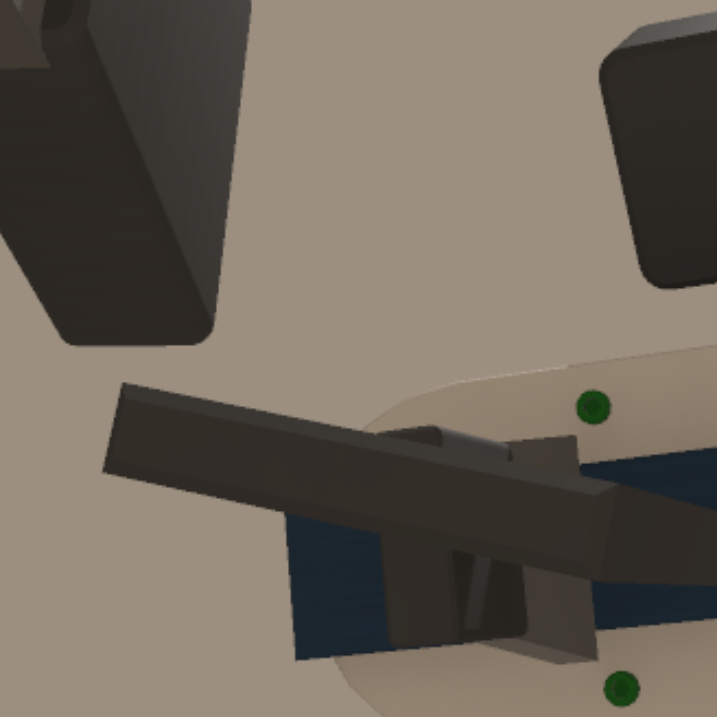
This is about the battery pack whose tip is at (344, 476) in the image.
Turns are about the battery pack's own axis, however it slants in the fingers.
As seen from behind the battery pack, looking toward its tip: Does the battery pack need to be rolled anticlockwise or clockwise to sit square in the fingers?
clockwise
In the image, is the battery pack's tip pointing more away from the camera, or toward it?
toward
